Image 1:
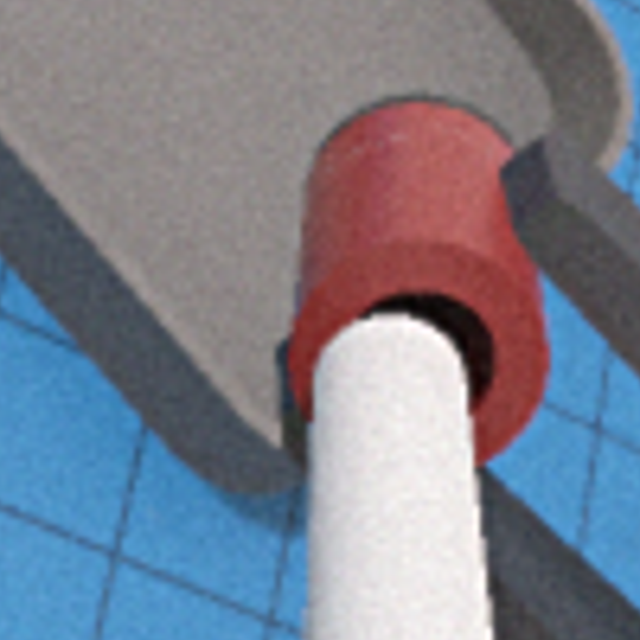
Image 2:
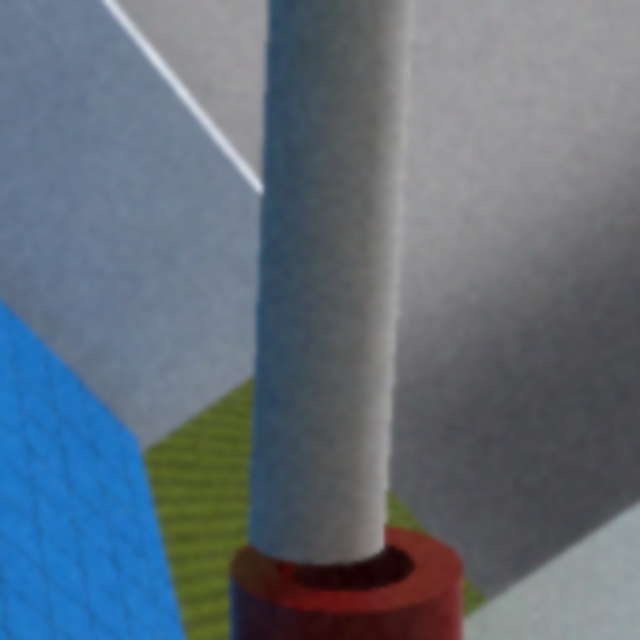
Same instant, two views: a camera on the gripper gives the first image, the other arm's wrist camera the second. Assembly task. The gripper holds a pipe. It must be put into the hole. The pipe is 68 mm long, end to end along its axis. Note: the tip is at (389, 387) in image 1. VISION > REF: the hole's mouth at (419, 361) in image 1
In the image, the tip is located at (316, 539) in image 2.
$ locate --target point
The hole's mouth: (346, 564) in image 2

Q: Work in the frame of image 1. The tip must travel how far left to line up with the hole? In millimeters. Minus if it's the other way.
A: -2
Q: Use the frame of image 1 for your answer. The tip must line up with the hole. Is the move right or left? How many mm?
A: Right, 2 mm
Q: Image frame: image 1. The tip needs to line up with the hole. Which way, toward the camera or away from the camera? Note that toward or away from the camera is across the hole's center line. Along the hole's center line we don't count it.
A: Toward
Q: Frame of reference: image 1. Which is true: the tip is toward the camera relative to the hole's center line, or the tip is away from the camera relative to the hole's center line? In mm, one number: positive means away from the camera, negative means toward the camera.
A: +1
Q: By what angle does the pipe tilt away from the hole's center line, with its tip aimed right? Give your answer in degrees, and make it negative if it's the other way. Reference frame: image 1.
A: -1
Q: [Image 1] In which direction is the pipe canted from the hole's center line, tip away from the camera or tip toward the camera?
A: Away
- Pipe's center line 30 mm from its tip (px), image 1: (396, 594)
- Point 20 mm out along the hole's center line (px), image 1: (420, 503)
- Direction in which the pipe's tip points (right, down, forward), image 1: [-0.06, -0.33, 0.94]
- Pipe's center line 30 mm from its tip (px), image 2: (335, 104)
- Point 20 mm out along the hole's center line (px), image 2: (346, 281)
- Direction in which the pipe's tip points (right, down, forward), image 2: [-0.05, 0.97, 0.22]
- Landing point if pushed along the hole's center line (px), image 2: (316, 562)
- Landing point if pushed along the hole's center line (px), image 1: (389, 377)
